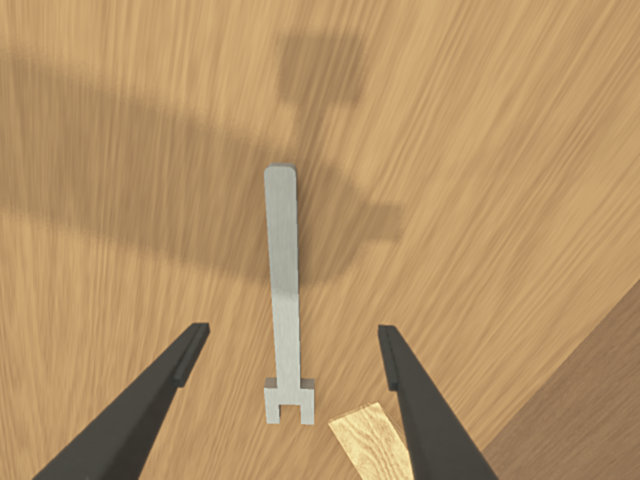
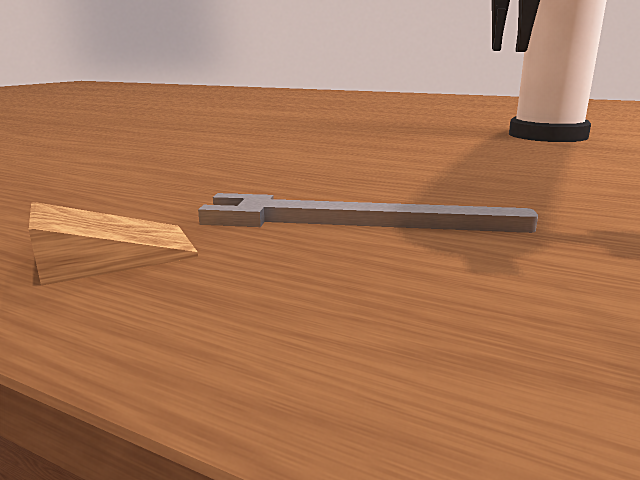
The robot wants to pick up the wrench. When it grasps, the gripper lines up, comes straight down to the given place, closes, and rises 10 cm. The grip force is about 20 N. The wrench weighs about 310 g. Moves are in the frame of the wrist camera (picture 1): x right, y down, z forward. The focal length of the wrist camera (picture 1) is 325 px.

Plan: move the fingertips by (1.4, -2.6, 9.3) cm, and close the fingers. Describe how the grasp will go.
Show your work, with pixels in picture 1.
Open fingertips: (286, 242) and (374, 243)
Their height above the table: 0.6 cm
Way in: a finger hits the wrench at (284, 247).
Answer: A finger hits the wrench on the way in.

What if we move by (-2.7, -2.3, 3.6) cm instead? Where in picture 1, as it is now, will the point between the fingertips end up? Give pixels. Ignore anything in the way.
(236, 250)

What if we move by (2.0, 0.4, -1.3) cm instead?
(363, 354)

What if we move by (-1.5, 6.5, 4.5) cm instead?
(268, 443)

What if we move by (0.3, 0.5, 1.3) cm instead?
(305, 332)

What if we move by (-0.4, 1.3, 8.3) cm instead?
(298, 311)

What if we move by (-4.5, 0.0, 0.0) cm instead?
(152, 327)

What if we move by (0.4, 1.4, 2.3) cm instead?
(307, 348)

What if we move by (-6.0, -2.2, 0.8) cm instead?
(119, 257)
